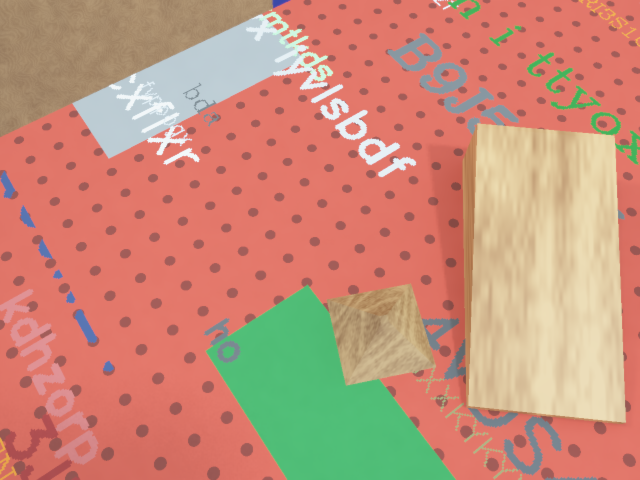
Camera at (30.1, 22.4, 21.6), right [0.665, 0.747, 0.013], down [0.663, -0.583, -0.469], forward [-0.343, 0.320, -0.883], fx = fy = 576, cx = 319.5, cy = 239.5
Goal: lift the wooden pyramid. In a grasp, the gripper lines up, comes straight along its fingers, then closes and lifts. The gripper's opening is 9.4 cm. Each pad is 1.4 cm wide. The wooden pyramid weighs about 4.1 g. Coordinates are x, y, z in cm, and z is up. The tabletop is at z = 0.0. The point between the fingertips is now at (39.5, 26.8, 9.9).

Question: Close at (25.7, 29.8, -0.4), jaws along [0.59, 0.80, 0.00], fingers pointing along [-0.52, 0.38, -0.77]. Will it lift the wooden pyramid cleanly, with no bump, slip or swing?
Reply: No.
